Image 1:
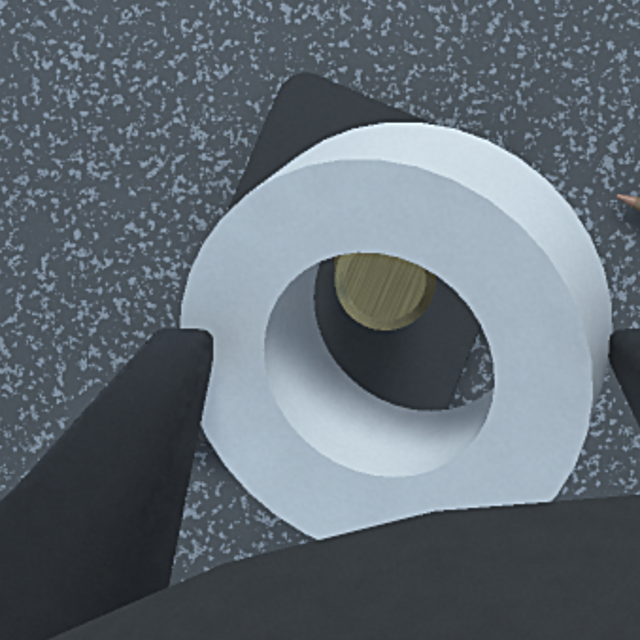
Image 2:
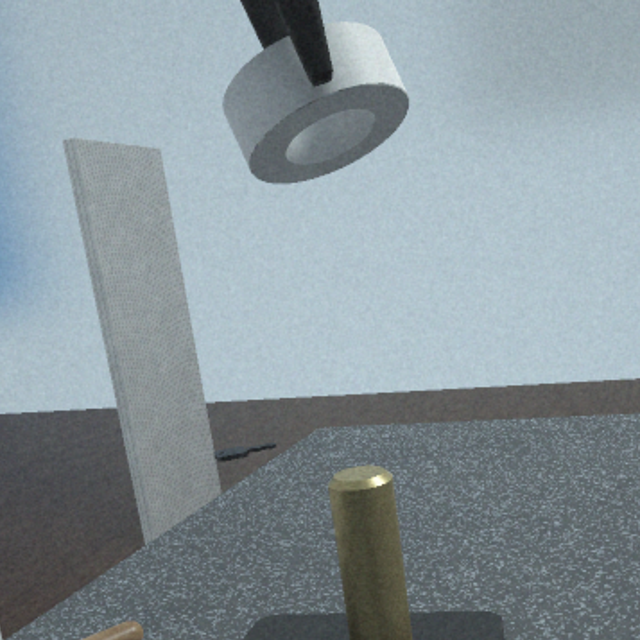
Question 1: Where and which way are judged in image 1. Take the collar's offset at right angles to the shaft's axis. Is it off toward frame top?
Yes

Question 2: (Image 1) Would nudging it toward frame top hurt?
Yes

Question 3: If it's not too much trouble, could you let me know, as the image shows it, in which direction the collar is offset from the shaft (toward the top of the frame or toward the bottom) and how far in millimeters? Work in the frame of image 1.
Toward the top of the frame, 4.2 mm

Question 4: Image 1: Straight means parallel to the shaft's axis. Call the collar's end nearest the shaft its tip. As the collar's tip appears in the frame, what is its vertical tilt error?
Tip tilted up

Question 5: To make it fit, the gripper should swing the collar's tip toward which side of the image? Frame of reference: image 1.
Left

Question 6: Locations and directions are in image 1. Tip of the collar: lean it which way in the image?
Left

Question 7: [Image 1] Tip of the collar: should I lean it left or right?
Left.
